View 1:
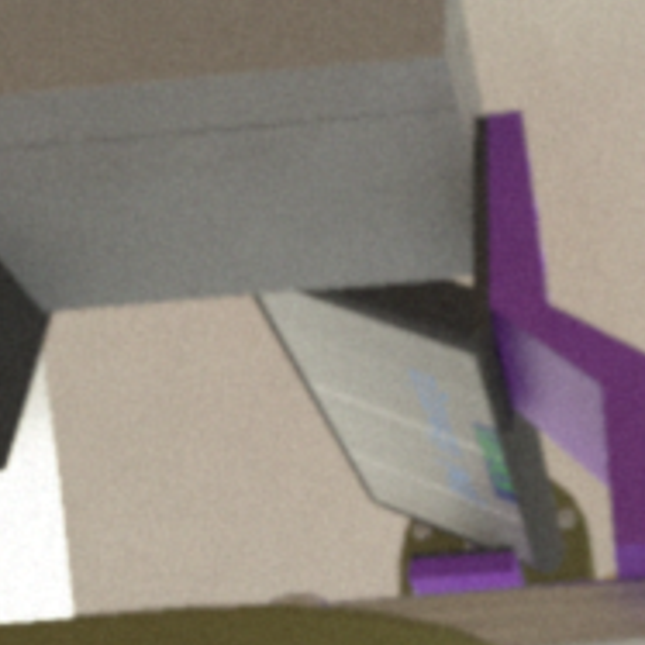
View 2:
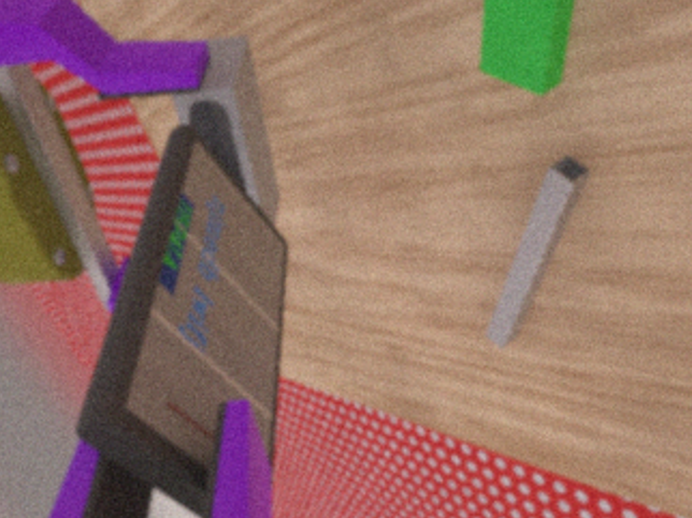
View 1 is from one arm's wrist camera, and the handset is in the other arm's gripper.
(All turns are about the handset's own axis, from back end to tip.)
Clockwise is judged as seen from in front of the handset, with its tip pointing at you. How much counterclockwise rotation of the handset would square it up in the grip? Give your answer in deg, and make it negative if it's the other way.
26
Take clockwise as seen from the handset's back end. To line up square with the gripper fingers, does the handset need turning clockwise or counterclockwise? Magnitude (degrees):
26 deg clockwise
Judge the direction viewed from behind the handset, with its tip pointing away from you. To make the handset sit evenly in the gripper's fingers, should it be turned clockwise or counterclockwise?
clockwise
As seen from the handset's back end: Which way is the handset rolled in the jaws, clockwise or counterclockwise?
counterclockwise
